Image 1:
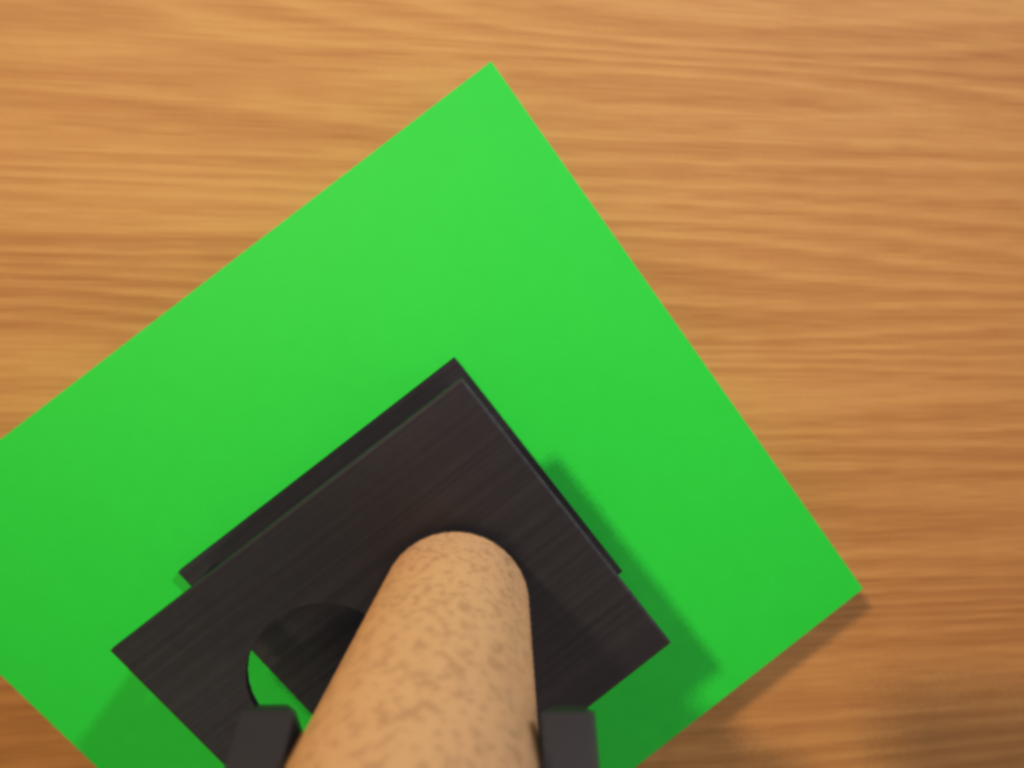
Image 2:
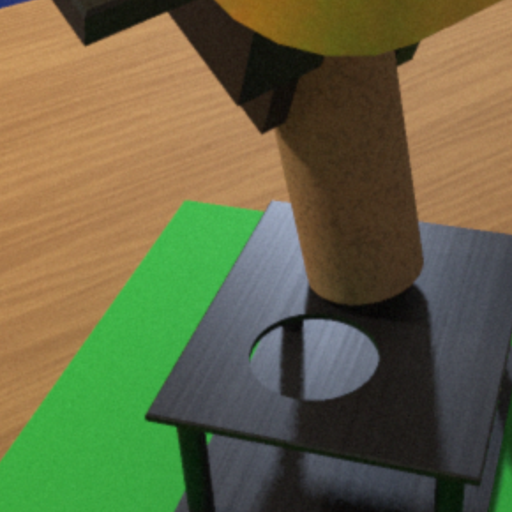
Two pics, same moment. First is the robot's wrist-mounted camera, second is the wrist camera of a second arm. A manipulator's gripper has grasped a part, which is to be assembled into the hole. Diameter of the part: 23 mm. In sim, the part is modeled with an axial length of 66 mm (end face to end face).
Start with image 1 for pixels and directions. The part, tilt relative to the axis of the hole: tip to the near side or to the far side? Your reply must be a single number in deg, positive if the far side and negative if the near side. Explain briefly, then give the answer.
If it were straight, the part would be seen about 25° from end-on
It's seen about 21° from end-on
Its rear end leans 25 - 21 = 4° to the near side, so its tip points to the far side
=> 4
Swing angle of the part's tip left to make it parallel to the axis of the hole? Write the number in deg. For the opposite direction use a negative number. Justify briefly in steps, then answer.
Tip at (455, 604)
30 mm back along its center line: (434, 701)
If it were straight, that would be at (465, 721)
The difference has a component of 33.0 px left
At about 8.77 px/mm, that's 33.0 / 8.77 = 3.8 mm
Its rear end leans asin(3.8 / 30) = 7° that way, so its tip points right
=> 7
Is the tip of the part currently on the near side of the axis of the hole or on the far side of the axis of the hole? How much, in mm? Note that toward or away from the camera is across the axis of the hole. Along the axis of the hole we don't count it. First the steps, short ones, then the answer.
Image 1: tip at (455, 604), hole at (322, 673)
Image 2: tip at (365, 266), hole at (314, 354)
Let g be the gap along the axis, d the offset away from image 1's camera, and s the offset to the right in image 1
s ≈ 19.4 mm
In image 1 it looks -13.1 mm out along the axis: 0.51 g + 0.85 d - 0.13 s = -13.1
In image 2 it looks 16.7 mm out along the axis: 0.75 g - 0.59 d + 0.31 s = 16.7
Solving: g = 3.0 mm, d = -14.3 mm
=> Near side, 14.3 mm
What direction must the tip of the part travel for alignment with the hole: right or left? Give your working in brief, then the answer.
Tip at (455, 604), hole at (322, 673)
Gap along the axis ≈ 3.1 mm
Pushed straight in, it lands at (454, 596)
Its miss has a component of 123.3 px right
Scale that way ≈ 6.34 px/mm
Offset = 123.3 / 6.34 = 19.4 mm
=> Left
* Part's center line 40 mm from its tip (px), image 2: (332, 84)
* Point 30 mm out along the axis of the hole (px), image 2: (309, 216)
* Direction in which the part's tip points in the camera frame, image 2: [0.16, 0.80, 0.58]
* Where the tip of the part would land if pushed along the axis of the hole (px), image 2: (365, 278)
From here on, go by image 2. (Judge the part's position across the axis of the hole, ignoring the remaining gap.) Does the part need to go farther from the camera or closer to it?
Closer to the camera, by 22.0 mm.
